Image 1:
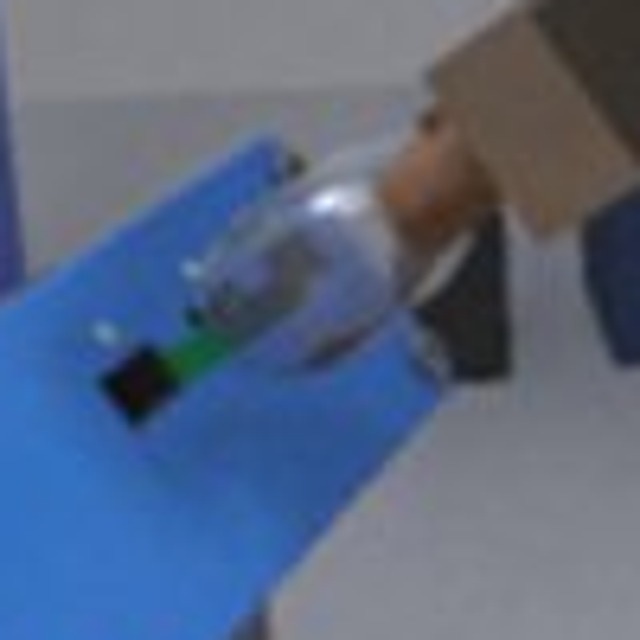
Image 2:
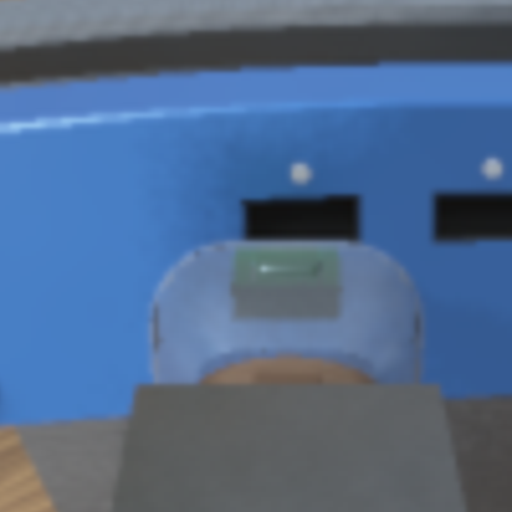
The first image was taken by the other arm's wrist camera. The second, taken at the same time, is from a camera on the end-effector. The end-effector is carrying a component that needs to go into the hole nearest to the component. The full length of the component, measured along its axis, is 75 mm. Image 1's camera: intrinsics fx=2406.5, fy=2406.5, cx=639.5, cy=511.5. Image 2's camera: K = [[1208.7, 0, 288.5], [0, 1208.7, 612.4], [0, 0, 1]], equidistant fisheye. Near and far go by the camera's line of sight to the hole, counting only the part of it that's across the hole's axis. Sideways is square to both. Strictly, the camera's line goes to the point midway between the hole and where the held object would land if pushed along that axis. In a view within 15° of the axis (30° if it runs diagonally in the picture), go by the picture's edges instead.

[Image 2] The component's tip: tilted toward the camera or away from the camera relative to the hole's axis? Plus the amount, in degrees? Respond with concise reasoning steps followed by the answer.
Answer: Tip at [286, 257]
30 mm back along its center line: [287, 407]
If it were straight, that would be at [309, 402]
The difference has a component of 1.0 px away from the camera
At about 10.55 px/mm, that's 1.0 / 10.55 = 0.1 mm
Its back end leans asin(0.1 / 30) = 0° that way
So: 0 degrees
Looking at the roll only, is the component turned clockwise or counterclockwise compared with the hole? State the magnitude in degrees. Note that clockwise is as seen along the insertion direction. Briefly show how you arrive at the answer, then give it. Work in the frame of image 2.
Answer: Across its tip, its midline runs from [238, 258] to [334, 257]
Matched to the hole, that would run from [238, 259] to [334, 256]
So it's rolled about 2° clockwise
So: Clockwise, 2 degrees
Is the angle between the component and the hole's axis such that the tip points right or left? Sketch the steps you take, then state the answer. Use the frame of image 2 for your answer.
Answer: Tip at [286, 257]
30 mm back along its center line: [287, 407]
If it were straight, that would be at [309, 402]
The difference has a component of 22.3 px left
At about 12.29 px/mm, that's 22.3 / 12.29 = 1.8 mm
Its back end leans asin(1.8 / 30) = 3° that way, so its tip points right
So: Right
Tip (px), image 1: [197, 353]
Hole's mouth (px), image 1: [142, 384]
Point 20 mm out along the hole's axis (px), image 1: [290, 278]
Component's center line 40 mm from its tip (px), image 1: [511, 138]
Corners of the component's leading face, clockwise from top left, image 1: [162, 355], [210, 321], [231, 351], [184, 386]
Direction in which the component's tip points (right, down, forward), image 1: [-0.77, 0.44, 0.46]
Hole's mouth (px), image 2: [301, 222]
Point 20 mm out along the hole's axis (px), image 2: [317, 299]
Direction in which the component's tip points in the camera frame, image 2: [0.00, -0.65, 0.76]
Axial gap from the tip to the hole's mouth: 8.3 mm
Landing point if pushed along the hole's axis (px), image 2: [281, 228]
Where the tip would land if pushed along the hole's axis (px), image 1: [136, 396]
